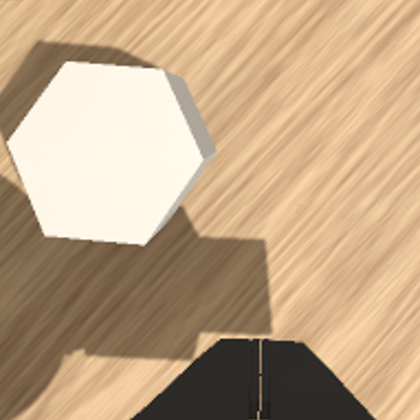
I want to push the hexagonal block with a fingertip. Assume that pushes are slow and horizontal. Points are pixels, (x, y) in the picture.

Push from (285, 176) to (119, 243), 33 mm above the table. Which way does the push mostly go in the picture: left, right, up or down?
left

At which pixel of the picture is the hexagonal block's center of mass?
(123, 147)

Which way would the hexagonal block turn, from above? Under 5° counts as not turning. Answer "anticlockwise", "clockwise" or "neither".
clockwise
